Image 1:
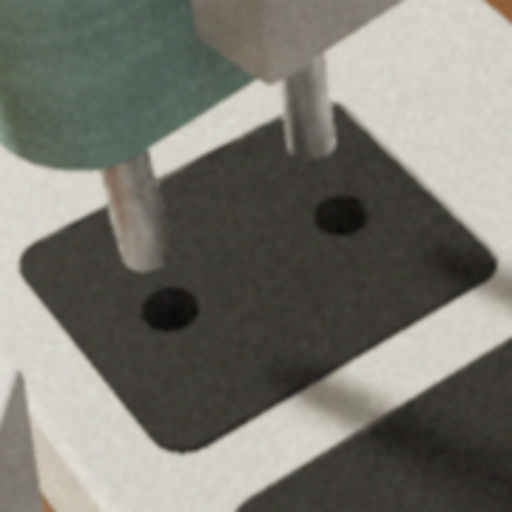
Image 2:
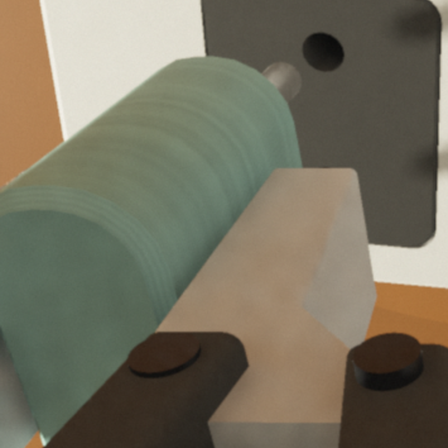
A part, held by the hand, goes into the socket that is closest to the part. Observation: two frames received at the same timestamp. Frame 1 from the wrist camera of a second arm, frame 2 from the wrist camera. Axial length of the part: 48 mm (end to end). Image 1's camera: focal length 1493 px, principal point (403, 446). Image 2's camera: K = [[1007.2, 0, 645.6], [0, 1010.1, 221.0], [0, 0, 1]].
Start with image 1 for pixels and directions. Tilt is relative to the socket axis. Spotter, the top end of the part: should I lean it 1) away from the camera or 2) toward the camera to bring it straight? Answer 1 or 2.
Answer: 2
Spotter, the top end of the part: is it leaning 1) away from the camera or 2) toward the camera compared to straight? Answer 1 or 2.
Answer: 1
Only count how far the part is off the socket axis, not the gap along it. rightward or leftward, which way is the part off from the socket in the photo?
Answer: leftward
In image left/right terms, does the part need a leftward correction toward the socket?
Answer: No
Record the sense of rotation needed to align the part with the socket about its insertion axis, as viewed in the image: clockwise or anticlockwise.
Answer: clockwise
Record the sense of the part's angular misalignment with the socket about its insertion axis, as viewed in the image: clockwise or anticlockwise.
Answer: anticlockwise
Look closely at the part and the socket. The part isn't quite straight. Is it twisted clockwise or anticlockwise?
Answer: anticlockwise
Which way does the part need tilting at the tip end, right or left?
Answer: Left
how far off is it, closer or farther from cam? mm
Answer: farther, 0.9 mm
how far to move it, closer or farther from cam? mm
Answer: closer, 0.9 mm
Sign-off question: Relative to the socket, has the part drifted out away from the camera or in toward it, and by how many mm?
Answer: Out away from the camera, 0.9 mm
